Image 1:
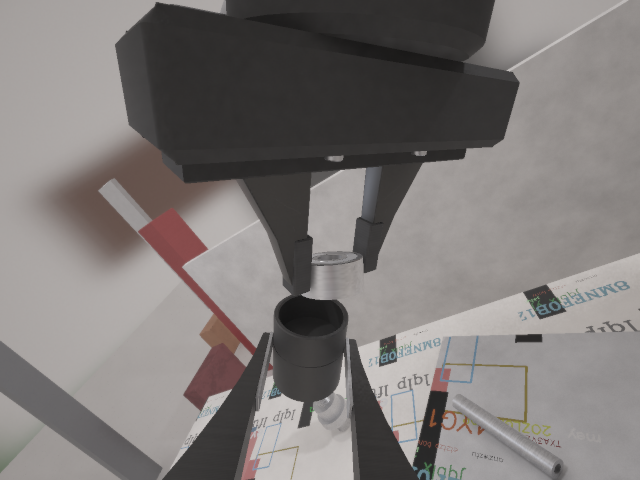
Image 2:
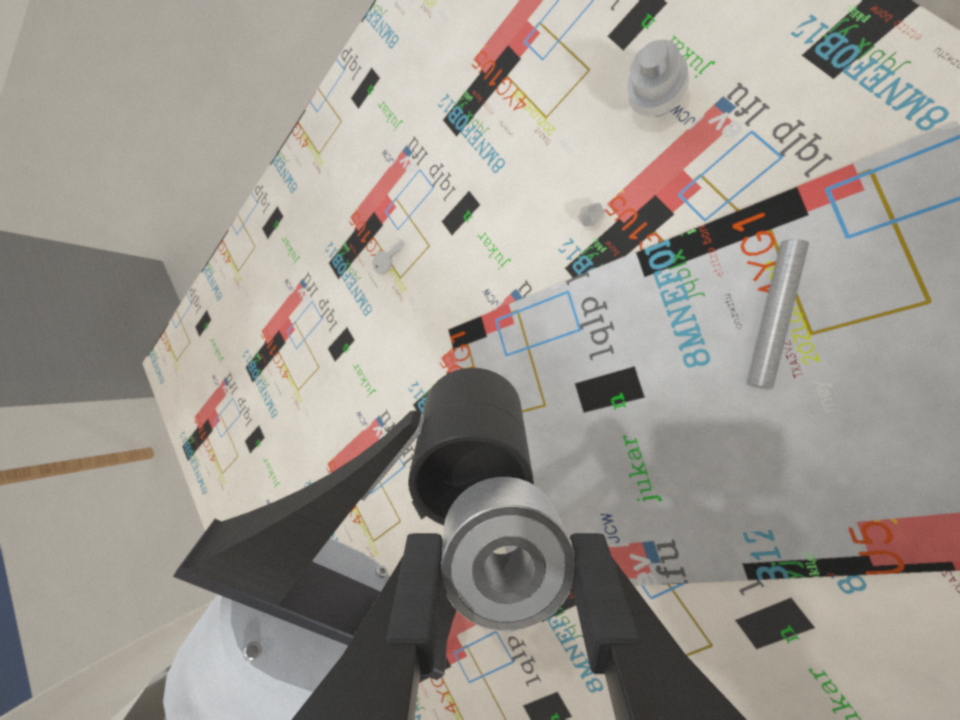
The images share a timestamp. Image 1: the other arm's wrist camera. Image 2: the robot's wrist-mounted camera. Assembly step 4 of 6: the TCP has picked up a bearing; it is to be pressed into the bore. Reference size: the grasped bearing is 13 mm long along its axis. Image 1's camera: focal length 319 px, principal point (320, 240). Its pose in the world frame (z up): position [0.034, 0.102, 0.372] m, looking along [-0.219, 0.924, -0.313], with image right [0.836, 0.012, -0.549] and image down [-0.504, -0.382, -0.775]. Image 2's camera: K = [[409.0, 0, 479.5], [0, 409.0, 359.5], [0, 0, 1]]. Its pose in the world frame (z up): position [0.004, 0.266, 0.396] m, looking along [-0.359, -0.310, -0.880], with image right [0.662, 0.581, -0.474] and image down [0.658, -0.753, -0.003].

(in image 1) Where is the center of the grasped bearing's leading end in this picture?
(332, 289)

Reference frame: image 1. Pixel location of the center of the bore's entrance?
(311, 312)

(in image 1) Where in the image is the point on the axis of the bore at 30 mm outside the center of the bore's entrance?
(316, 247)

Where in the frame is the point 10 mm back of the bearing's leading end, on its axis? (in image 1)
(330, 264)

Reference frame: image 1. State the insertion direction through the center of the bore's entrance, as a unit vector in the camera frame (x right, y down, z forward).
[-0.08, 0.90, 0.43]

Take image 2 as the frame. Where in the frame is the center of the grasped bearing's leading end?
(502, 533)

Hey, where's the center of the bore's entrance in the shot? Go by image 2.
(470, 487)

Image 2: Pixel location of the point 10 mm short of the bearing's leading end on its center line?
(507, 560)

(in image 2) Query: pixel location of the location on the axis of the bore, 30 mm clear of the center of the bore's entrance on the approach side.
(467, 609)

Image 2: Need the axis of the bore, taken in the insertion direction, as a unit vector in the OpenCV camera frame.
[0.00, -0.44, 0.90]

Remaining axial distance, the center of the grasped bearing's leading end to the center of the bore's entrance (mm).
11.1 mm

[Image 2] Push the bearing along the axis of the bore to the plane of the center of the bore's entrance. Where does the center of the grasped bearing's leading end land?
(499, 496)

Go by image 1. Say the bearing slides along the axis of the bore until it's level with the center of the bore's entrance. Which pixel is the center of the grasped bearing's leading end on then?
(329, 311)

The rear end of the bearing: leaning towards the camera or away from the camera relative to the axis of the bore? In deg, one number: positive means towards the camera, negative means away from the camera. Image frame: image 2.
18.9

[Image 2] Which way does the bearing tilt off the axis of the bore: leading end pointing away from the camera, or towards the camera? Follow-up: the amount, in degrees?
18.9 degrees away

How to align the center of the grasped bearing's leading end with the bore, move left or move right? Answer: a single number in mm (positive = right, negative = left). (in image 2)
-7.0

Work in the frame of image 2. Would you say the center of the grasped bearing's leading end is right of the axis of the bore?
yes

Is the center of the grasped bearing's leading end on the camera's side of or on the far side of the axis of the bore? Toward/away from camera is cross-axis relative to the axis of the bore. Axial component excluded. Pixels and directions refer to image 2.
far side

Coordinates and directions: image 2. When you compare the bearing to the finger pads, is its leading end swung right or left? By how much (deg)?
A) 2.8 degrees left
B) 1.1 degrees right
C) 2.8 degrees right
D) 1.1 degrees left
A

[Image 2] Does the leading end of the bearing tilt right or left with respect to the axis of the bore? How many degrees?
3.2 degrees left
